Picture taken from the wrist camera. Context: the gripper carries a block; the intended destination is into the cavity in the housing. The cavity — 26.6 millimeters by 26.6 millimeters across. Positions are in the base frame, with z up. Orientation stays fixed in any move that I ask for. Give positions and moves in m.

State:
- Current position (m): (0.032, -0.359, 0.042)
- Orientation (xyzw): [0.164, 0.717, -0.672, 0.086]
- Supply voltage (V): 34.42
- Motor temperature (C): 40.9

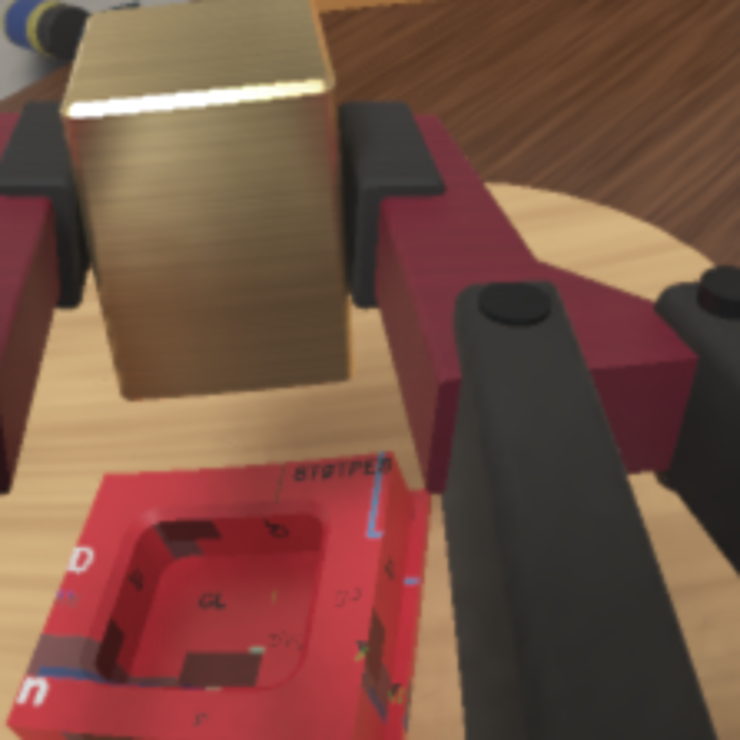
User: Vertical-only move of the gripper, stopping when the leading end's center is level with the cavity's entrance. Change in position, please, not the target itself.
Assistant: (0.000, 0.000, -0.040)
